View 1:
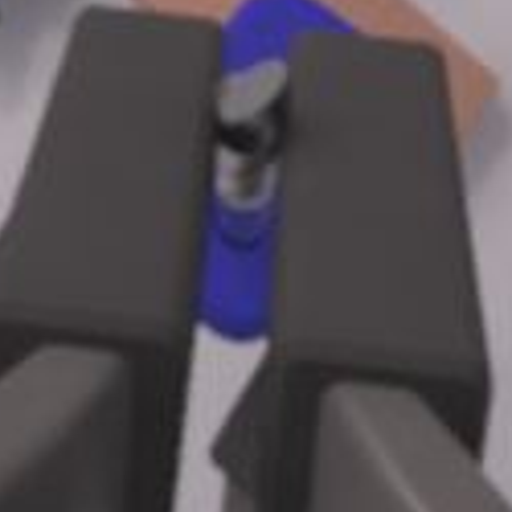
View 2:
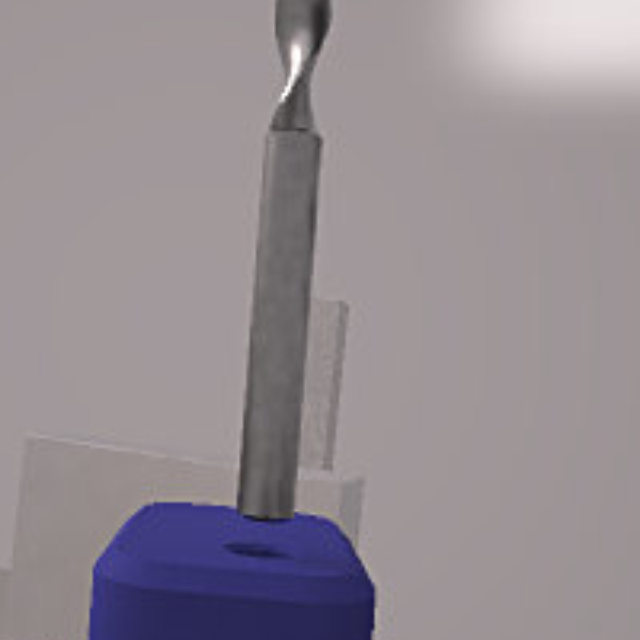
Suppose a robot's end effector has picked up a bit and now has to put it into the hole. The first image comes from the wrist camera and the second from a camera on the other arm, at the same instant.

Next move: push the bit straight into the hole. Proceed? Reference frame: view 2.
Yes. It's lined up and straight, so push it straight in.
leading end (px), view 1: (242, 218)
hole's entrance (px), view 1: (242, 220)
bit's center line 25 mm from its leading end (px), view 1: (245, 178)
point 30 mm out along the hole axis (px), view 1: (246, 172)
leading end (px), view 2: (264, 518)
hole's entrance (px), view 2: (262, 550)
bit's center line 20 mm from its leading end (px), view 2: (287, 216)
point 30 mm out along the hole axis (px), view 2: (297, 98)
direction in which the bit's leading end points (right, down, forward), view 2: [-0.08, 1.00, -0.03]
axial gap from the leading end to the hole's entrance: 2 mm
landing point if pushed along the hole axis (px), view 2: (262, 550)
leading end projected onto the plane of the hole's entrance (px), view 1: (241, 220)
